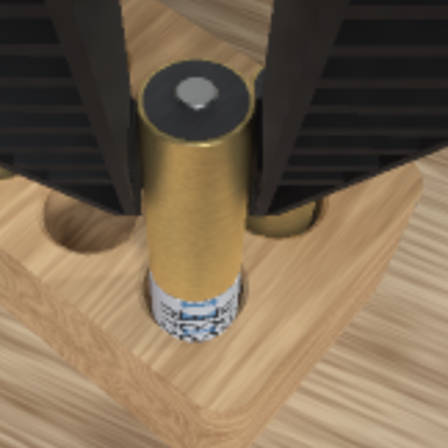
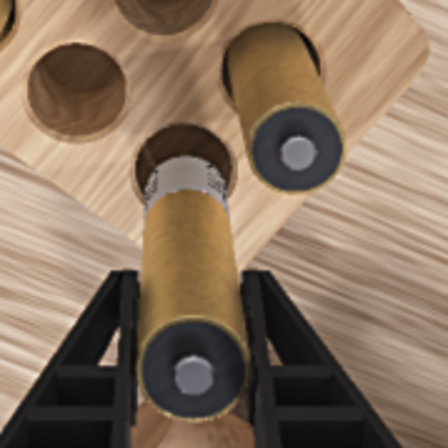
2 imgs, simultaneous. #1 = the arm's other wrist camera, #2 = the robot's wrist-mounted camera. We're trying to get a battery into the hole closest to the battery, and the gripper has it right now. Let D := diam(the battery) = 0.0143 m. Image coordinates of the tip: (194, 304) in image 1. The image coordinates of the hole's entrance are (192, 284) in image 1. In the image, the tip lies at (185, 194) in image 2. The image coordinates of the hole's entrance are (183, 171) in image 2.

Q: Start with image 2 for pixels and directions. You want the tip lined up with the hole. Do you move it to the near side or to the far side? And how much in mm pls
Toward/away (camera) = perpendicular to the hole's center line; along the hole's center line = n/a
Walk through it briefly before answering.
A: Image 2: tip at (185, 194), hole at (183, 171)
Image 1: tip at (194, 304), hole at (192, 284)
Let g be the gap along the axis, d the offset away from image 2's camera, and s the offset to the right in image 2
s ≈ 0.1 mm
In image 2 it looks 3.8 mm out along the axis: 0.46 g + 0.89 d = 3.8
In image 1 it looks -3.3 mm out along the axis: 0.45 g - 0.89 d + 0.09 s = -3.3
Solving: g = 0.5 mm, d = 4.0 mm
=> 4.0 mm to the near side
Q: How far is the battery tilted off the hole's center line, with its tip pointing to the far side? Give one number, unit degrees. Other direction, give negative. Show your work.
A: Tip at (185, 194)
50 mm back along its center line: (193, 370)
If it were straight, that would be at (199, 396)
The difference has a component of 25.4 px to the near side
At about 7.06 px/mm, that's 25.4 / 7.06 = 3.6 mm
Its tail end leans asin(3.6 / 50) = 4° that way, so its tip points to the far side
=> 4
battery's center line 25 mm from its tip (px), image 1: (195, 219)
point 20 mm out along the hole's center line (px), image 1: (195, 225)
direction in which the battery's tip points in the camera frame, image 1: [0.01, 0.54, 0.84]
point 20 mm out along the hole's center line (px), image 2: (188, 233)
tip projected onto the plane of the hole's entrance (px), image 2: (185, 192)
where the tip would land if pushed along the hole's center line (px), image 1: (194, 306)
